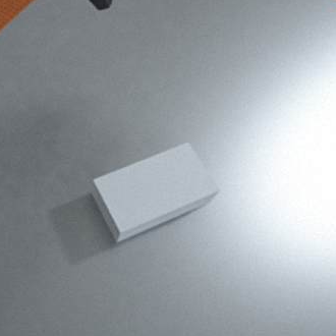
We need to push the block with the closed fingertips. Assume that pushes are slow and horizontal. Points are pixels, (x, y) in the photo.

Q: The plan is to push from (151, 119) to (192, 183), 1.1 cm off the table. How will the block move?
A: It slides, and turns clockwise by about 35° (seen from above).
